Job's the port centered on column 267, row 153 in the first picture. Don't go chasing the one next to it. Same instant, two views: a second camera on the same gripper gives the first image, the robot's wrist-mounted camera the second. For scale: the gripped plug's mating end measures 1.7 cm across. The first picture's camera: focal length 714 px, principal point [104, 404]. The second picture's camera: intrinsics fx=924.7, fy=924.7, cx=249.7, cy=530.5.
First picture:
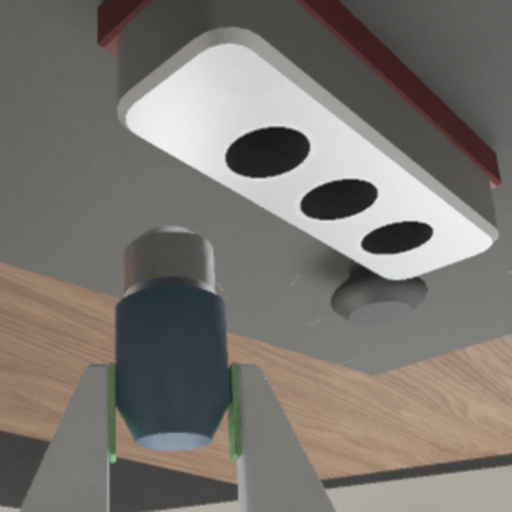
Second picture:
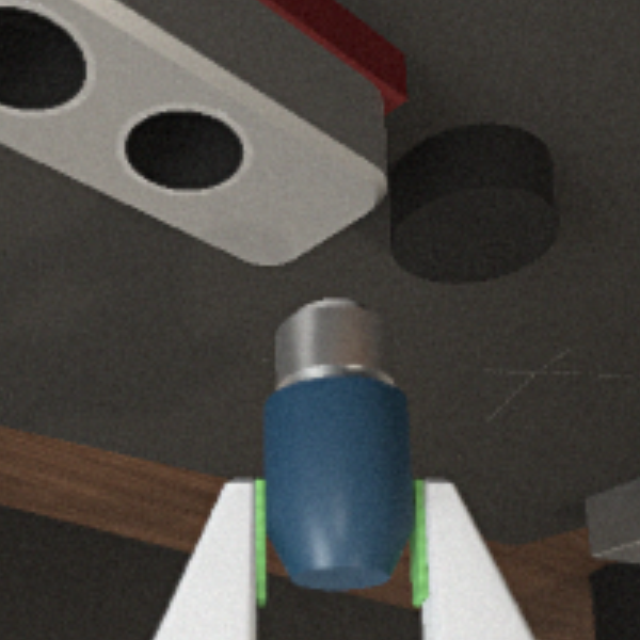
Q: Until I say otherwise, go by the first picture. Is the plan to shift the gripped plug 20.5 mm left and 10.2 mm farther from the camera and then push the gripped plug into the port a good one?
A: Not yet. That move goes the wrong way. Move the gripped plug 20.5 mm right and 10.2 mm farther from the camera. Then push it straight in.

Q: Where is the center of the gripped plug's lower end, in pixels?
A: [167, 242]

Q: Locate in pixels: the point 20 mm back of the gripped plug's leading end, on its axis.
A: [170, 339]

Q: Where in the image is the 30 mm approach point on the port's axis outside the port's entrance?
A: [277, 284]

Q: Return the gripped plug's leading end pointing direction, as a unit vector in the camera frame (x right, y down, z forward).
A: [0.00, -0.96, 0.29]

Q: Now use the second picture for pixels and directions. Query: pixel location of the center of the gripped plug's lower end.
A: [333, 320]

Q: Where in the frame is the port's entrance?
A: [184, 152]

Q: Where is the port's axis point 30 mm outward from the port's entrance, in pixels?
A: [180, 334]

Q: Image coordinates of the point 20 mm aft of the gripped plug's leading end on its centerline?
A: [336, 446]

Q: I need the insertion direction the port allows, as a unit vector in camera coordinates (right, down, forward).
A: [0.00, -0.96, 0.29]

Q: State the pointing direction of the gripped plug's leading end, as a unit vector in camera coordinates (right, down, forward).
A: [0.00, -0.96, 0.29]

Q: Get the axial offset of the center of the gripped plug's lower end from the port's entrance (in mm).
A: 24.3

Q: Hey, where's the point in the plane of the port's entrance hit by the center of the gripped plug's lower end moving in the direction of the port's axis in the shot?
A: [329, 180]

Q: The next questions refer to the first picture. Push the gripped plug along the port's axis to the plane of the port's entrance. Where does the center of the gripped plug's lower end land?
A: [164, 134]

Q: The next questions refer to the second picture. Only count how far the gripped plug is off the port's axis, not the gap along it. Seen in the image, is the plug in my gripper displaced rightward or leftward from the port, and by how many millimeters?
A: Rightward, 21.9 mm

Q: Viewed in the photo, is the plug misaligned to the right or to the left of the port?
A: Right
